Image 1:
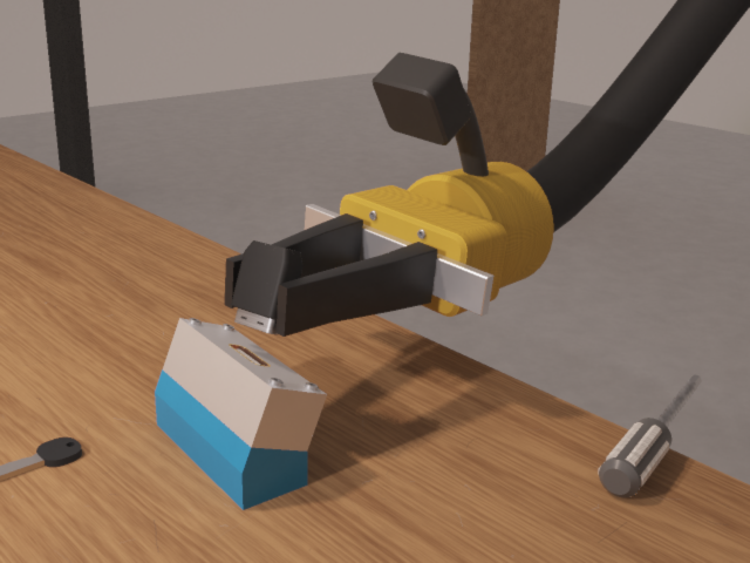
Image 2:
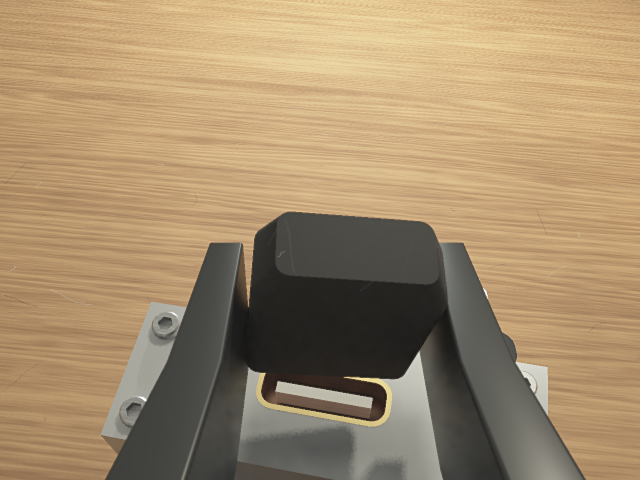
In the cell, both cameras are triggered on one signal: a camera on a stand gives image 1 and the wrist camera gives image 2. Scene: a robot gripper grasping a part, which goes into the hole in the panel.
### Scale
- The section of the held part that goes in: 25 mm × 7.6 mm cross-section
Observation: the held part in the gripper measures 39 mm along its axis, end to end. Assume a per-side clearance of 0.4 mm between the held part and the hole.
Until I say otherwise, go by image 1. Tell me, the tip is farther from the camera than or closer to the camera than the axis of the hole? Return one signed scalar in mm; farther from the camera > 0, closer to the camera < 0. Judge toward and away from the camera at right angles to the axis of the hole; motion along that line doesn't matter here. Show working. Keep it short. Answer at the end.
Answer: Image 1: tip at (256, 328), hole at (249, 355)
Image 2: tip at (321, 357), hole at (323, 393)
Let g be the gap along the axis, d the offset away from image 1's camera, and s the offset to the right in image 1
s ≈ -1.0 mm
In image 1 it looks 12.7 mm out along the axis: 0.97 g + 0.23 d = 12.7
In image 2 it looks 6.6 mm out along the axis: 0.37 g - 0.69 d - 0.63 s = 6.6
Solving: g = 13.4 mm, d = -1.4 mm
=> -1.4
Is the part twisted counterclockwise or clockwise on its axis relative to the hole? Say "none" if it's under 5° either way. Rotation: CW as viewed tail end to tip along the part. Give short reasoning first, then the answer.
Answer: Across its tip, its midline runs from (237, 322) to (275, 334)
Matched to the hole, that would run from (241, 322) to (271, 334)
So it's rolled about 11° counterclockwise
=> counterclockwise
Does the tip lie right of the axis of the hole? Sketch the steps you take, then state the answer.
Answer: Tip at (256, 328), hole at (249, 355)
Gap along the axis ≈ 13.4 mm
Pushed straight in, it lands at (246, 355)
Its miss has a component of 2.1 px left
Scale that way ≈ 2.16 px/mm
Offset = 2.1 / 2.16 = 1.0 mm
=> no
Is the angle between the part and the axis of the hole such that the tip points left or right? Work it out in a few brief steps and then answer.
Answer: Tip at (256, 328)
30 mm back along its center line: (271, 265)
If it were straight, that would be at (276, 267)
The difference has a component of 5.6 px left
At about 2.19 px/mm, that's 5.6 / 2.19 = 2.6 mm
Its tail end leans asin(2.6 / 30) = 5° that way, so its tip points right
=> right
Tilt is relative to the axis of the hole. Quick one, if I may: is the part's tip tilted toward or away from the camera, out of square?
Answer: Toward
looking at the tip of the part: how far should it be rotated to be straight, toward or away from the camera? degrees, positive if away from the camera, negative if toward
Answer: +6°
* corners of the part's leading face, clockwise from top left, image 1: (232, 321), (243, 322), (280, 335), (269, 333)
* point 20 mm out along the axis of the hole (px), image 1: (262, 315)
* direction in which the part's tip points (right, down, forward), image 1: [-0.24, 0.97, 0.01]
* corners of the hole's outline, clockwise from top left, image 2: (267, 364), (388, 385), (383, 423), (258, 401)
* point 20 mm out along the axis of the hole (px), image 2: (323, 351)
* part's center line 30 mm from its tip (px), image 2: (347, 279)
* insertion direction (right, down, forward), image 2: [0.01, 0.57, 0.82]
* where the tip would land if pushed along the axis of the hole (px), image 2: (322, 384)
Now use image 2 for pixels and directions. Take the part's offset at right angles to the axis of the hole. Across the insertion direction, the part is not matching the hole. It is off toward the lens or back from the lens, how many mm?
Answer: Back from the lens, 1.8 mm.
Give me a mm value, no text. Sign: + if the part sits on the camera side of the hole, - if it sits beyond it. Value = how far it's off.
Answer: -1.8
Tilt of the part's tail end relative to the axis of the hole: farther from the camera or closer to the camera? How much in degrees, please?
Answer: closer, 1°
